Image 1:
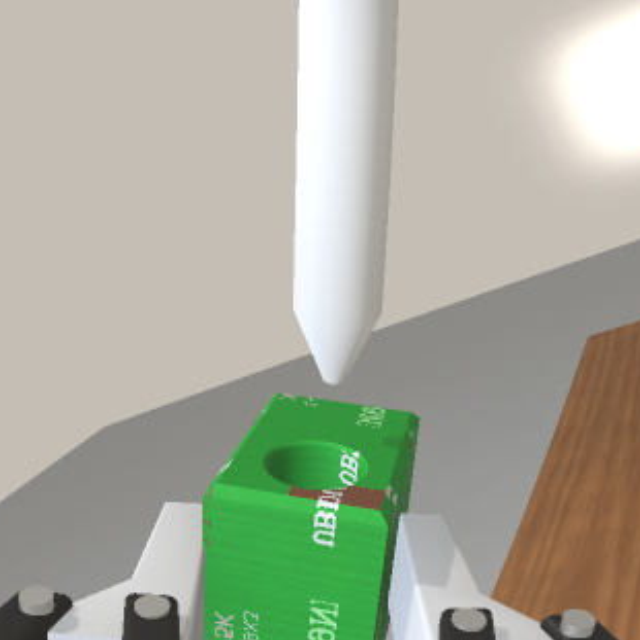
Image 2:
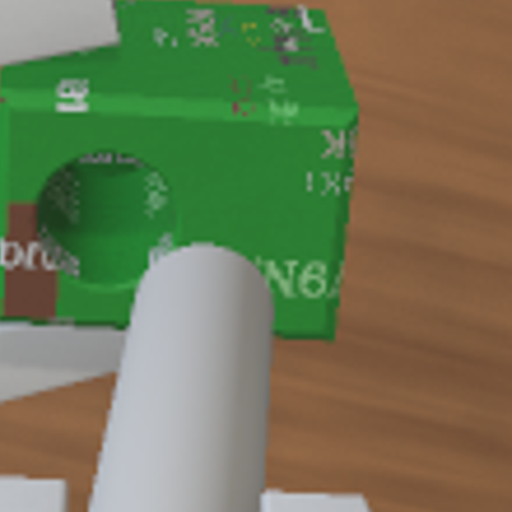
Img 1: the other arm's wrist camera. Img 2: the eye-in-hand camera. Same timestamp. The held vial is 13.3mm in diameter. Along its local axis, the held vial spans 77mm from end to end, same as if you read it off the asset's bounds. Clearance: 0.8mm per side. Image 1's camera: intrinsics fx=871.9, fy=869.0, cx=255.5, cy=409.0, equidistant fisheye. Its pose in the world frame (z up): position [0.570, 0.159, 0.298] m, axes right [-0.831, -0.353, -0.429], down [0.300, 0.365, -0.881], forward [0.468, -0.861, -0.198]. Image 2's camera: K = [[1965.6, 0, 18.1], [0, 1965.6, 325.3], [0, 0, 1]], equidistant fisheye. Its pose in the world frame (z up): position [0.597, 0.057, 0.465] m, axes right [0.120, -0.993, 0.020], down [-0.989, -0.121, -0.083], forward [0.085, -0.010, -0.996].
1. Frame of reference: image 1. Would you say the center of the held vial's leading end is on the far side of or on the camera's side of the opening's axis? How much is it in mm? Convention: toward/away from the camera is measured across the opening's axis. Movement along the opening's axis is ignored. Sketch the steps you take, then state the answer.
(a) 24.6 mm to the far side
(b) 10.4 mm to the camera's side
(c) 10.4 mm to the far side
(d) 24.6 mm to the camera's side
Image 1: tip at (333, 379), opening at (315, 463)
Image 2: tip at (210, 262), opening at (106, 222)
Let g be the gap along the axis, d the offset away from image 1's camera, and s the offset to the right in image 1
s ≈ 1.8 mm
In image 1 it looks 13.3 mm out along the axis: 0.89 g + 0.46 d = 13.3
In image 2 it looks 10.6 mm across the axis (right is positive): 0.99 d + 0.15 s = 10.6
Solving: g = 9.6 mm, d = 10.4 mm
So: c
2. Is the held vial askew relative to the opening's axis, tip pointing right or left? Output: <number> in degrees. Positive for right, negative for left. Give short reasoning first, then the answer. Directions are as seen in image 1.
Tip at (333, 379)
50 mm back along its center line: (347, 52)
If it were straight, that would be at (354, 51)
The difference has a component of 6.8 px left
At about 7.26 px/mm, that's 6.8 / 7.26 = 0.9 mm
Its rear end leans asin(0.9 / 50) = 1° that way, so its tip points right
So: 1
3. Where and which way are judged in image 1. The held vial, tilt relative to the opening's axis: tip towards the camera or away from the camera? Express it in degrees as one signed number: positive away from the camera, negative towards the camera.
5
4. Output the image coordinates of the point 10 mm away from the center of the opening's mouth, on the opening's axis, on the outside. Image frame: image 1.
(320, 402)
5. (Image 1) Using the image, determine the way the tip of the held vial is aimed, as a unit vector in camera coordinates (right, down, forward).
[0.00, 0.87, 0.49]
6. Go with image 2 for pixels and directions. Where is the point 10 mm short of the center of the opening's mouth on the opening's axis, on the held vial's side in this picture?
(105, 258)
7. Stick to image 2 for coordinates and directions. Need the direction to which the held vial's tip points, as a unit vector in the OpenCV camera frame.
[0.14, -0.40, 0.90]
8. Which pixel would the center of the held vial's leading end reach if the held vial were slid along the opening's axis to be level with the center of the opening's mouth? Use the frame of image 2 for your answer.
(206, 227)
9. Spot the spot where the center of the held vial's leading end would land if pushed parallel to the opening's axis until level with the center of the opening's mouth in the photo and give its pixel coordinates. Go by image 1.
(329, 434)
